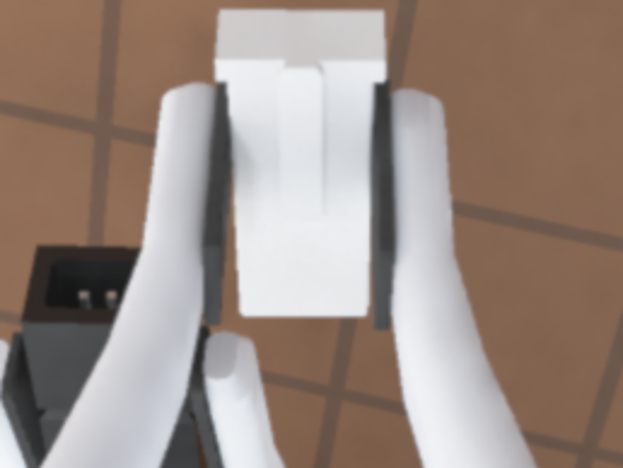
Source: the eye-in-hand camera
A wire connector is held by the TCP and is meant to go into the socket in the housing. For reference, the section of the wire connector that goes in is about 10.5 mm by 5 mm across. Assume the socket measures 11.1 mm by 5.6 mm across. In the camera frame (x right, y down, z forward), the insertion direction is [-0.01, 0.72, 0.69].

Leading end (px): [304, 294]
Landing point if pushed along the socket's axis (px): [305, 341]
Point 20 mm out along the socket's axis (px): [87, 124]
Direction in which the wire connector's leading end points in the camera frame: [-0.01, 0.72, 0.69]
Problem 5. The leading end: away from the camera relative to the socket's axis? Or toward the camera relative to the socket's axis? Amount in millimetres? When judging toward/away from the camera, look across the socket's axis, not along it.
8 mm toward
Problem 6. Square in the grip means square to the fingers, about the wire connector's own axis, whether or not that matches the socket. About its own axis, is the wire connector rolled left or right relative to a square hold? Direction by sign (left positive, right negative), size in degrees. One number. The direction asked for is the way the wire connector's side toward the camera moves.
0
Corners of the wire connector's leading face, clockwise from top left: [243, 271], [366, 272], [367, 318], [240, 318]
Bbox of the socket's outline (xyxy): [42, 259, 175, 310]
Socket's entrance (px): [110, 284]
